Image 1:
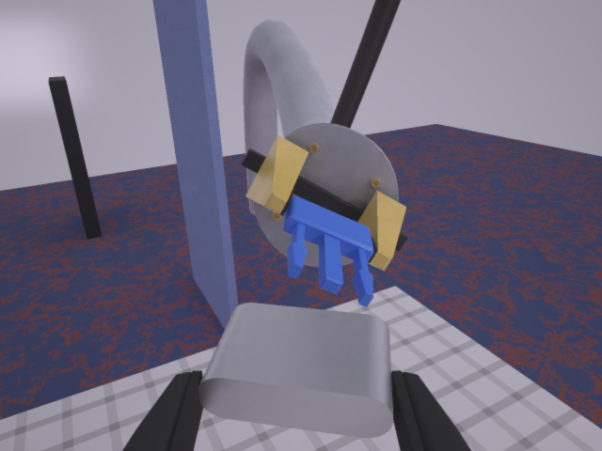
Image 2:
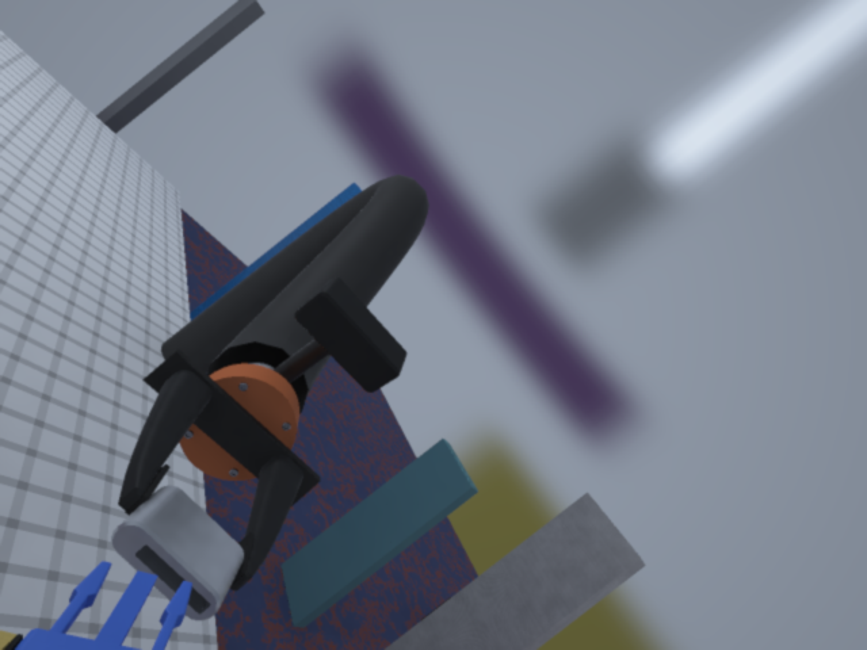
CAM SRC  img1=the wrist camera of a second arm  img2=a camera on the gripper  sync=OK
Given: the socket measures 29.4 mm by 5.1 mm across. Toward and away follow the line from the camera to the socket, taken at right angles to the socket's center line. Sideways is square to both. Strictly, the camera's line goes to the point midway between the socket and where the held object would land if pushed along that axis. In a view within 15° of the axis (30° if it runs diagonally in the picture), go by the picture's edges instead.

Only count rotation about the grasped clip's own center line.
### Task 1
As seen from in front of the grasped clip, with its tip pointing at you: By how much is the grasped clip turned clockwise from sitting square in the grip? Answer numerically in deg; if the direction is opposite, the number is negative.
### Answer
-3

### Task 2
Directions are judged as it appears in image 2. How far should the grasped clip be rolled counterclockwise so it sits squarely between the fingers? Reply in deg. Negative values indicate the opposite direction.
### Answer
3

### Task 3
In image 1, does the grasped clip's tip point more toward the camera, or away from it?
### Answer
toward

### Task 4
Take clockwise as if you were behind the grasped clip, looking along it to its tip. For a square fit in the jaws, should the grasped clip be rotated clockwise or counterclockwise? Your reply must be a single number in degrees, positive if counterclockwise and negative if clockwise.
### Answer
3

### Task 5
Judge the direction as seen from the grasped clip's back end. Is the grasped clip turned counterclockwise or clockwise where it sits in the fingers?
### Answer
clockwise
